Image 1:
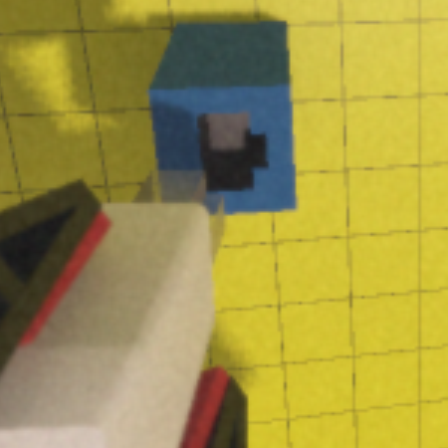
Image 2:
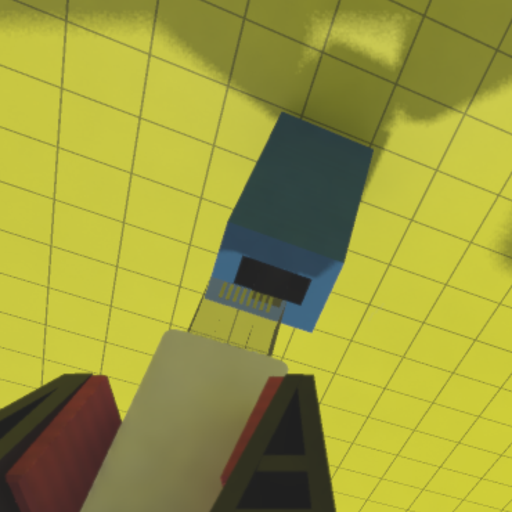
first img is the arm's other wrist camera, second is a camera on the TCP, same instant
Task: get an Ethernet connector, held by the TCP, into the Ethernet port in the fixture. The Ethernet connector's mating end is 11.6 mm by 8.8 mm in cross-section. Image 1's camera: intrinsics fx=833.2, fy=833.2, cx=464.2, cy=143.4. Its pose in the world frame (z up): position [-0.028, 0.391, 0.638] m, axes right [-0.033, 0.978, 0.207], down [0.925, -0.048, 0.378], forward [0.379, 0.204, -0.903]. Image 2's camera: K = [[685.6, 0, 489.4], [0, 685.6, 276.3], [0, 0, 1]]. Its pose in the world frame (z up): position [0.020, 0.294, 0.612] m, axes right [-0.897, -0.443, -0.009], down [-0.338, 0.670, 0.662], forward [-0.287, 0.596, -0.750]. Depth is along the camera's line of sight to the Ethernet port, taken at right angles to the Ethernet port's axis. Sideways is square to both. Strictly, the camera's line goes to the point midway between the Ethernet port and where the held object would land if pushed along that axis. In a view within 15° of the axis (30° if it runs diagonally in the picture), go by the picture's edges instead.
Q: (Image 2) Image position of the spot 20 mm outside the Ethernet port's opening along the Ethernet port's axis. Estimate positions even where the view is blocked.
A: (240, 369)
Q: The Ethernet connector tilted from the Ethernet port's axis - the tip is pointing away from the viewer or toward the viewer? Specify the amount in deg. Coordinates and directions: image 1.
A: Away, 1°
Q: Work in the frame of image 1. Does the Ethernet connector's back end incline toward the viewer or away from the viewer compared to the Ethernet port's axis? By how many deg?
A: Toward, 1°
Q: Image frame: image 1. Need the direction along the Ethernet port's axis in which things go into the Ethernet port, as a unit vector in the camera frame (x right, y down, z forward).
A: [-0.21, -0.38, 0.90]
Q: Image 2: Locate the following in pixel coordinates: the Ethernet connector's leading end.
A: (243, 303)
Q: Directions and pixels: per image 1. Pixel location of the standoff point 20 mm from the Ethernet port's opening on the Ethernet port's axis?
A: (217, 216)
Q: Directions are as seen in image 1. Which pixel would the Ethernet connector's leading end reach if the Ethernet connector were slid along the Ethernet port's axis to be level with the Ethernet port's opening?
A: (189, 173)
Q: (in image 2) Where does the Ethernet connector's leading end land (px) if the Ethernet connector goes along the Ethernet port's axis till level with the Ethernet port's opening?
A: (263, 254)
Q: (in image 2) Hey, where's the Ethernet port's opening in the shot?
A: (272, 281)
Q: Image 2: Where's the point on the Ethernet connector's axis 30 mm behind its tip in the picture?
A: (188, 463)
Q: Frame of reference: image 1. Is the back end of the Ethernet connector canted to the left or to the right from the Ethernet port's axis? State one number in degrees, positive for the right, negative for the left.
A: -5
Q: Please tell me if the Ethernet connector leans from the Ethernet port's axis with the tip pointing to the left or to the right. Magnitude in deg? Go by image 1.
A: Right, 5°
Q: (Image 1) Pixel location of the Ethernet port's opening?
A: (226, 153)
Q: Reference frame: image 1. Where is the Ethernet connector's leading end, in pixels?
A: (181, 210)
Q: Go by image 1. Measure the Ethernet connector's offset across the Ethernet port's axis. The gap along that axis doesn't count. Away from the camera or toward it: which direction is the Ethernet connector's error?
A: Away from the camera.
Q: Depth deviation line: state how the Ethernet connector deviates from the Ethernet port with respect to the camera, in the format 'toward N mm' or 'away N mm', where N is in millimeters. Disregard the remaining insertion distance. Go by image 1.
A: away 4.1 mm
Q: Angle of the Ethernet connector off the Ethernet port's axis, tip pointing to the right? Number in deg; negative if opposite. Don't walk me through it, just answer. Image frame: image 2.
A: -2
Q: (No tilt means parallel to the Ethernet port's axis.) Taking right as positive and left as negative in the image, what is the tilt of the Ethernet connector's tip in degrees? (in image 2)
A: -2°
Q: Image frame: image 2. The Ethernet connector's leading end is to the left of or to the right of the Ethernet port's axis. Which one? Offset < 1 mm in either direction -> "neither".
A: Left
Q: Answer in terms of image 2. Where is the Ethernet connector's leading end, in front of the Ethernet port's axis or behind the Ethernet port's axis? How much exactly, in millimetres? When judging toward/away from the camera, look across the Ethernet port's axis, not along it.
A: In front, 5.2 mm
